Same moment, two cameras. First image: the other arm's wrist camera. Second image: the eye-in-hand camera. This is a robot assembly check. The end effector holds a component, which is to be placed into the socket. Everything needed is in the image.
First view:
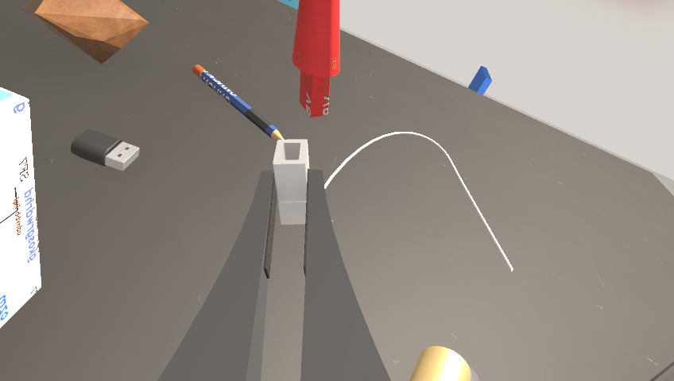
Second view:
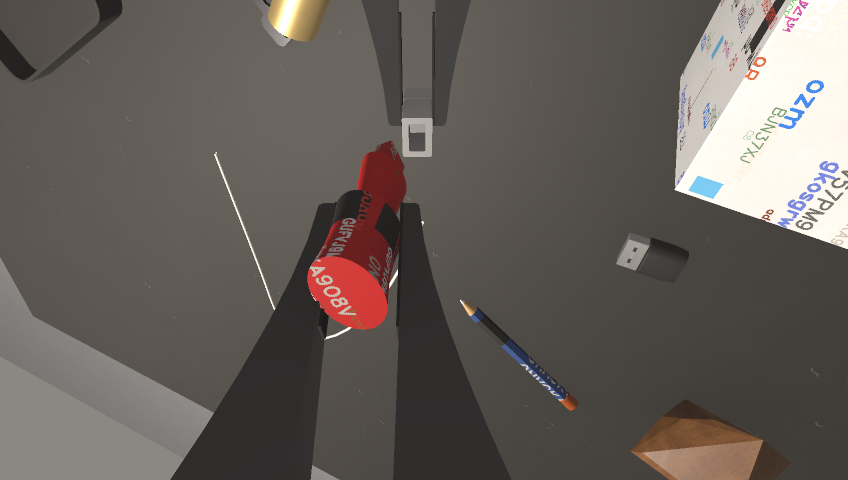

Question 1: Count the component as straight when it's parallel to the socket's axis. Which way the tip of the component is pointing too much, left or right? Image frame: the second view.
It points too much to the right.
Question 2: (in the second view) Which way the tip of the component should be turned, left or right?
It should be turned to the left.
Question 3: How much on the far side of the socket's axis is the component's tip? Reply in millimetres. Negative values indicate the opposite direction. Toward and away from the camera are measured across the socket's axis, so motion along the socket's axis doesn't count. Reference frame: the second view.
-1.5
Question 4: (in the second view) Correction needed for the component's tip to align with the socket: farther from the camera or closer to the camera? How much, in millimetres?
1.5 mm farther
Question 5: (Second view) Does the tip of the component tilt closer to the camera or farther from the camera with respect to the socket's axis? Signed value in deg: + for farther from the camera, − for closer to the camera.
0.8
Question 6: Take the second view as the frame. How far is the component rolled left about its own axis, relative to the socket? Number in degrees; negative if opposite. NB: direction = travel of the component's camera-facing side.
22.4
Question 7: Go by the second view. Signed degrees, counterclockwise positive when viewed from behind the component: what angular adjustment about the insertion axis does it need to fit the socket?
-22.4
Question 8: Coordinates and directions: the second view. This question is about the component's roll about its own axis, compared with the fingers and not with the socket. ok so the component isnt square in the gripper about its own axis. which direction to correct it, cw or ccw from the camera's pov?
cw
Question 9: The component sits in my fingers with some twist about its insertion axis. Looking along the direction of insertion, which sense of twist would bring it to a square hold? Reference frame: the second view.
Clockwise
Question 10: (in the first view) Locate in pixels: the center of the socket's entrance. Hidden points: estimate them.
(290, 151)
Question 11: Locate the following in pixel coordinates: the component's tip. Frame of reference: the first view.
(313, 108)
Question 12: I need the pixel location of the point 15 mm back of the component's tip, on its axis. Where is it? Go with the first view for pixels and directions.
(316, 54)
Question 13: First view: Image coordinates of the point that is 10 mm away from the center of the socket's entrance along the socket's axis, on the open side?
(288, 121)
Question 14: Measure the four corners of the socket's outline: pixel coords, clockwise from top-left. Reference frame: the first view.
(283, 142), (300, 142), (298, 159), (280, 160)
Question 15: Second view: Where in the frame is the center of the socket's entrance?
(417, 137)
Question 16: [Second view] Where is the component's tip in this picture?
(391, 155)
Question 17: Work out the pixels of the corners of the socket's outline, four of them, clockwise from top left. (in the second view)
(408, 123), (425, 123), (425, 151), (409, 151)
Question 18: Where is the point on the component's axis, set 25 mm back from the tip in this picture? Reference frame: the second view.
(376, 203)
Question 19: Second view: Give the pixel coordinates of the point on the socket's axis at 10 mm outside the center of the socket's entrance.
(416, 153)
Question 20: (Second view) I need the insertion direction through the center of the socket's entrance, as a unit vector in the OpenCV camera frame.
[0.01, -0.63, 0.78]
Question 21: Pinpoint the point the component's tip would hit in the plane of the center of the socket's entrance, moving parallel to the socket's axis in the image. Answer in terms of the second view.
(393, 132)
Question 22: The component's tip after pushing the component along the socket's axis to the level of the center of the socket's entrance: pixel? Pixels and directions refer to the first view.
(315, 154)
